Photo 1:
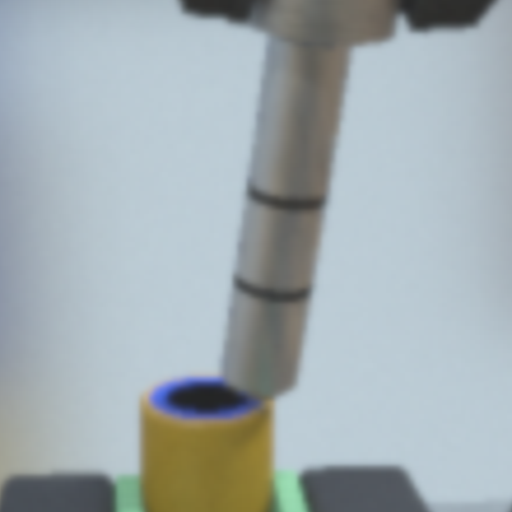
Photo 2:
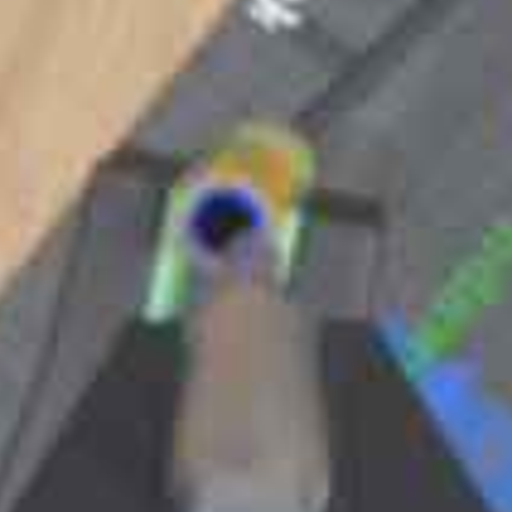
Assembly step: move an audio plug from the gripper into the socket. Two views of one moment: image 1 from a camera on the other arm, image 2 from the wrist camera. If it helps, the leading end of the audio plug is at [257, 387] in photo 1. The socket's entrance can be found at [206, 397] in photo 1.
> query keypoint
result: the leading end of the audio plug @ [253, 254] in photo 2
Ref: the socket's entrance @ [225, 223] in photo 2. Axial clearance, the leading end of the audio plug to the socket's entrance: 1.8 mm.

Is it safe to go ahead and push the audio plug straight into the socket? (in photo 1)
No. Swing the audio plug's back end 7 degrees left and 4 degrees to the far side, pivoting on its tip. Move the audio plug 4 mm left and 2 mm to the far side. Then push it straight in.
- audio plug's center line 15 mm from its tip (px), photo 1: [283, 215]
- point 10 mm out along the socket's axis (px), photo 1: [206, 283]
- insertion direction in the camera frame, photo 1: [0.03, 0.92, 0.39]
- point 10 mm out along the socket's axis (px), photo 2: [213, 239]
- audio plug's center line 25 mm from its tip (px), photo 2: [252, 331]
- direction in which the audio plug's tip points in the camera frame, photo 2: [0.01, -0.32, 0.95]
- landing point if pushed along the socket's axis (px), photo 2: [255, 251]
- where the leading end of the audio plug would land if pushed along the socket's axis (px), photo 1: [256, 407]
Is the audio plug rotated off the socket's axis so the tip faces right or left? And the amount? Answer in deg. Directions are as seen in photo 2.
6 degrees left
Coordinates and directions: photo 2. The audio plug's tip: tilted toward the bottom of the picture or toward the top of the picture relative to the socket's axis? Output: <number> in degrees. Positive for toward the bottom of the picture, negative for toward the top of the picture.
-6
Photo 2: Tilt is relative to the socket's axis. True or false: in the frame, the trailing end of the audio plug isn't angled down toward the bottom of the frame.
False
